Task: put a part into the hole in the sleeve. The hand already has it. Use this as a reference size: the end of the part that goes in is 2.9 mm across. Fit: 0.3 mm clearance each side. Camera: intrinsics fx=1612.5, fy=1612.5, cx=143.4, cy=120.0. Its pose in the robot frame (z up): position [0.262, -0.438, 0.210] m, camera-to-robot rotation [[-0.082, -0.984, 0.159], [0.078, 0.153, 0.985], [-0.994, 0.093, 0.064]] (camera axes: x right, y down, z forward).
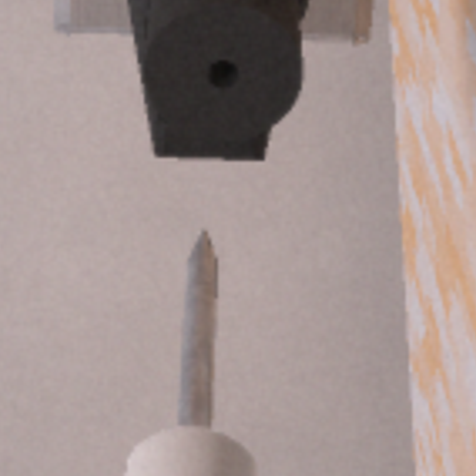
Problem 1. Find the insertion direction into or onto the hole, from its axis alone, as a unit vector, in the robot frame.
[0.66, 0.75, -0.05]

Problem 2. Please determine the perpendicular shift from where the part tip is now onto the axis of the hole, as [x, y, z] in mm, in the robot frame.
[0.1, -0.1, -1.5]

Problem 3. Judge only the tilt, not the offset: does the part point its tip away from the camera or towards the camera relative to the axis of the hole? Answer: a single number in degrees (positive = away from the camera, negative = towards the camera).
-8

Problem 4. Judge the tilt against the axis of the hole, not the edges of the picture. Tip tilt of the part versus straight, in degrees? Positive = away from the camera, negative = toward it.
-8°

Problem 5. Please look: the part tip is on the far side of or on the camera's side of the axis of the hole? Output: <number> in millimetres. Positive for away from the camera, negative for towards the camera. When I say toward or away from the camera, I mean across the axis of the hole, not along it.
0.3

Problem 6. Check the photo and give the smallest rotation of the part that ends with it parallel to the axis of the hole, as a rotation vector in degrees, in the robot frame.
[2, -1, 8]

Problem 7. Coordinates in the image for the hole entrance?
(223, 74)

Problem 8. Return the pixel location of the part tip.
(204, 230)

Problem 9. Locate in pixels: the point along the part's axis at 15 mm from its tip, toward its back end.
(198, 350)

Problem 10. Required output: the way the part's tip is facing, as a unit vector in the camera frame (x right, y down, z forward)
[0.06, -0.65, 0.76]

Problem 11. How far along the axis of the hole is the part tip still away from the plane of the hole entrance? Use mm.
28.4 mm

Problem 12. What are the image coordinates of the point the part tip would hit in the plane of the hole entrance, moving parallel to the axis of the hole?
(209, 76)
